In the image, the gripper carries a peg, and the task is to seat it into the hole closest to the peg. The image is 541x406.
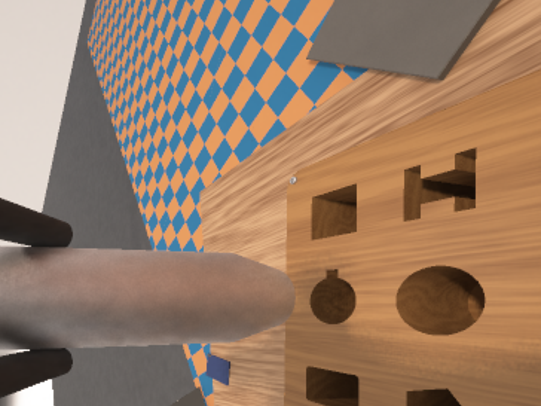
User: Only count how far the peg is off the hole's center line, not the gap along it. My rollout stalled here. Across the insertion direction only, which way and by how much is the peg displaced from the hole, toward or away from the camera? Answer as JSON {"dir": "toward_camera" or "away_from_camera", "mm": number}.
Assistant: {"dir": "toward_camera", "mm": 7.2}

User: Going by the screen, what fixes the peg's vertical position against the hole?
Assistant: Bring it higher

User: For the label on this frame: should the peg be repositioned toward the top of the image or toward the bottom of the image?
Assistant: Top

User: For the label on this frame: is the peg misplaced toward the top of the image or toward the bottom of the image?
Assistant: Bottom

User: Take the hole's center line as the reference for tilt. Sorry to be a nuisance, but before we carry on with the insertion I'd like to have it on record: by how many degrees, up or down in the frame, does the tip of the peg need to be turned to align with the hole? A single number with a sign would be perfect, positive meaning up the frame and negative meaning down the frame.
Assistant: -2°

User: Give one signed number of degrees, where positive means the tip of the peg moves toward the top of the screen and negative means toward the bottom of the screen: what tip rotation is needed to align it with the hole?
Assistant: -2

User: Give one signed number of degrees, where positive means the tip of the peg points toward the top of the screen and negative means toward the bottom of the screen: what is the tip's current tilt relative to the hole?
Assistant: 2
